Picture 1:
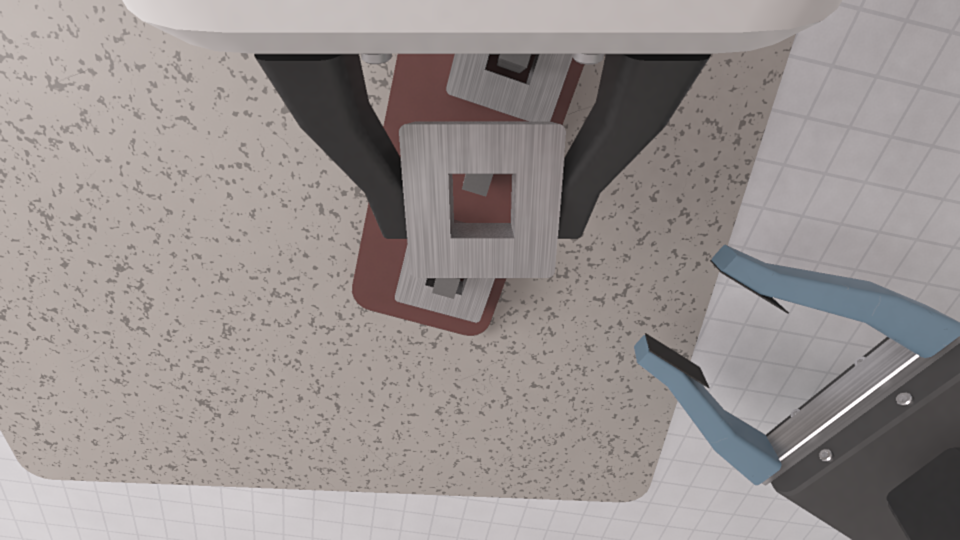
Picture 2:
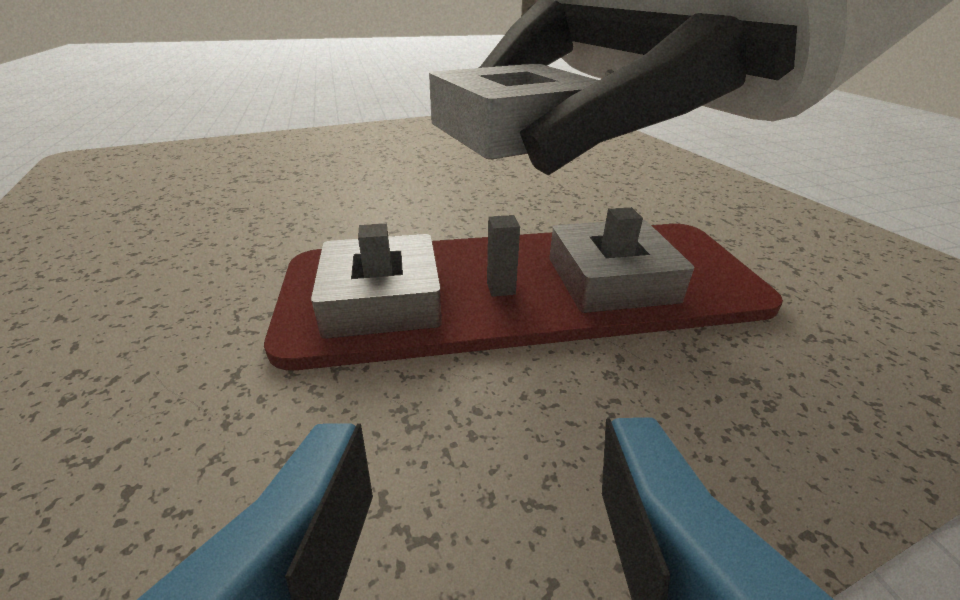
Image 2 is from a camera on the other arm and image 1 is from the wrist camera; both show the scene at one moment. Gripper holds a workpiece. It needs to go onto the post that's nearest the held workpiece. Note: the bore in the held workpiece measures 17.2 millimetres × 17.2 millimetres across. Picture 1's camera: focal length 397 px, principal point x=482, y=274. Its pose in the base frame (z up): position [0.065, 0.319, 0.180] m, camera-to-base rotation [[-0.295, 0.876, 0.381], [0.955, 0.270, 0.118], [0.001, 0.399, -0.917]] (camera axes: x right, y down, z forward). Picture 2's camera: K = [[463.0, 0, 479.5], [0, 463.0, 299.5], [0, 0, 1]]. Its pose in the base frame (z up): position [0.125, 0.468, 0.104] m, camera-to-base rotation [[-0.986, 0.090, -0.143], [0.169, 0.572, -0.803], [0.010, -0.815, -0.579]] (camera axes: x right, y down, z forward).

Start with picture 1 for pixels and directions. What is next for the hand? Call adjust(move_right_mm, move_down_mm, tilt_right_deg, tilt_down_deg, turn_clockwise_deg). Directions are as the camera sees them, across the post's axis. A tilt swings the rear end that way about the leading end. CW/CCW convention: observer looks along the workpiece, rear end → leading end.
adjust(-1.7, 1.5, 0, 0, 17)
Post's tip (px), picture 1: x=477, y=180
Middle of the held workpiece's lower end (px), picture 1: x=482, y=194
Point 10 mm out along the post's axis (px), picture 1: x=477, y=186
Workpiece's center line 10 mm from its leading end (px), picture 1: x=482, y=202
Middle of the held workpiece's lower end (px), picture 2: x=515, y=131
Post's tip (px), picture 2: x=504, y=221
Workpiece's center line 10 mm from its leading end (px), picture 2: x=516, y=96
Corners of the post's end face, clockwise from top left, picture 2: x=488, y=216, x=514, y=214, x=520, y=226, x=493, y=228
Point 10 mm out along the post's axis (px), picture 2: x=505, y=194
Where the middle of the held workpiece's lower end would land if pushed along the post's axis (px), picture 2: x=510, y=222
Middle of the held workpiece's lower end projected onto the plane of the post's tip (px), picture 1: x=482, y=176
